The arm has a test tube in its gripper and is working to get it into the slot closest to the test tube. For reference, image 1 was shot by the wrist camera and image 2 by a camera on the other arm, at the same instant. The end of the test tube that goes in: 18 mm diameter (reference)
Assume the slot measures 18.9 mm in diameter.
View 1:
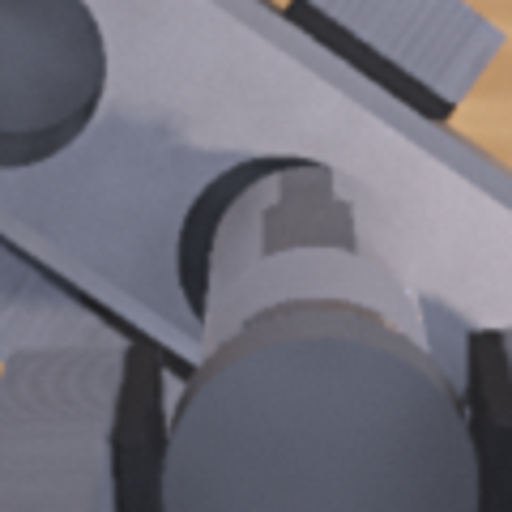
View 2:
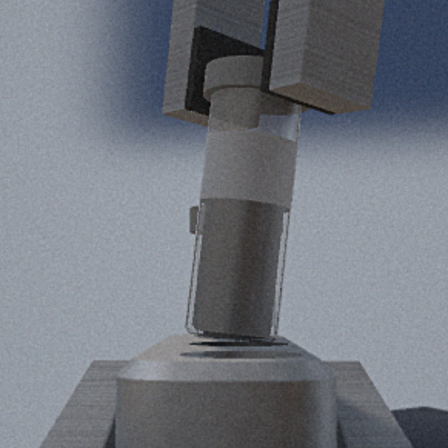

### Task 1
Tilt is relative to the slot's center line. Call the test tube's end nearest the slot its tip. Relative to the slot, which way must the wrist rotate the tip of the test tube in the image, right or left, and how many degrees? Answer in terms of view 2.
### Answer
Right, 6 degrees
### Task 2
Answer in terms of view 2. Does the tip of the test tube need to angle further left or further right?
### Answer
Further right
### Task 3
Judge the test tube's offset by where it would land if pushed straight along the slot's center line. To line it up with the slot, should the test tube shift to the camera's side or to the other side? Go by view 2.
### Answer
the camera's side
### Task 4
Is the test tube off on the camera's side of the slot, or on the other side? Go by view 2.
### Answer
the other side
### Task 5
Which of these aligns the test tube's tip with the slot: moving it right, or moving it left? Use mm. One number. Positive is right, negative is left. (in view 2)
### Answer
1.6
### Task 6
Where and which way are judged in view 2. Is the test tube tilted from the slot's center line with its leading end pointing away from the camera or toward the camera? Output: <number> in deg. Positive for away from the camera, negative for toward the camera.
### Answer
-1
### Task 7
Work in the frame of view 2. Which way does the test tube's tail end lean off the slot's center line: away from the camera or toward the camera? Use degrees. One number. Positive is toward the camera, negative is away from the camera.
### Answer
-1
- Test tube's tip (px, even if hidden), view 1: [310, 259]
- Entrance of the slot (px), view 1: [279, 256]
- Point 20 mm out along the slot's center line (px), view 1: [293, 305]
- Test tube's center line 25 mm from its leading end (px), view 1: [314, 351]
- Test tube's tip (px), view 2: [230, 337]
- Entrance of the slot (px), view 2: [238, 343]
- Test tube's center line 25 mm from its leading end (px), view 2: [244, 210]
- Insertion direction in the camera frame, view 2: [0.00, 1.00, -0.09]
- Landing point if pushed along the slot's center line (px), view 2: [230, 343]
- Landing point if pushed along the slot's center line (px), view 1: [309, 256]
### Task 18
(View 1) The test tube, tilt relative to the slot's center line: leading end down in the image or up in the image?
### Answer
Up
